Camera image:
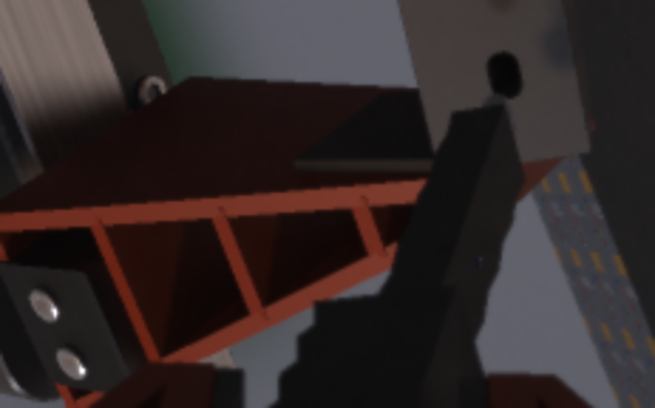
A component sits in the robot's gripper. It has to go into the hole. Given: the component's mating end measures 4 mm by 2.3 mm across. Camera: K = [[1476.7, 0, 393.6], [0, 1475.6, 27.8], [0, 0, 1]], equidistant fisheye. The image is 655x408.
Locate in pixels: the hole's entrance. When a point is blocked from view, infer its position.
(504, 75)
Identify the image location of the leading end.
(499, 115)
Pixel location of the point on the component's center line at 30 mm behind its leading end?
(426, 325)
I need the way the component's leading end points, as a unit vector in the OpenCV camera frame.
[0.22, -0.39, 0.89]
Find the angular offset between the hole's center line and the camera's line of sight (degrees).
24°
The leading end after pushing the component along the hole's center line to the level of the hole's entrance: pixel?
(502, 77)
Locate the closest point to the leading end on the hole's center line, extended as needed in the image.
(502, 113)
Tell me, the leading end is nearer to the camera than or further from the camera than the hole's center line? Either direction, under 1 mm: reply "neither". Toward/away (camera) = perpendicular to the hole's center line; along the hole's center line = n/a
neither
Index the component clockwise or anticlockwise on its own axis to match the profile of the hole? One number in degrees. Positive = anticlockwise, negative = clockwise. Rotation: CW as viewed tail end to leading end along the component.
-3
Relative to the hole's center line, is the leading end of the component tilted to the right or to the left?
right
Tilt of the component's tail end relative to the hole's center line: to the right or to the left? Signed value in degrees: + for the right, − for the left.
-7
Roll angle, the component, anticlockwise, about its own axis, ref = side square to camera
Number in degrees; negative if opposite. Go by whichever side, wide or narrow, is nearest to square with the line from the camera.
31
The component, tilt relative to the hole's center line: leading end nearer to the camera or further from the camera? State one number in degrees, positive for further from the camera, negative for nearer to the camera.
-2
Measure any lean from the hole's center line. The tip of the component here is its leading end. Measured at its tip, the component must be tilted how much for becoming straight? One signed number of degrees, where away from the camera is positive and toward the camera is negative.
+2°
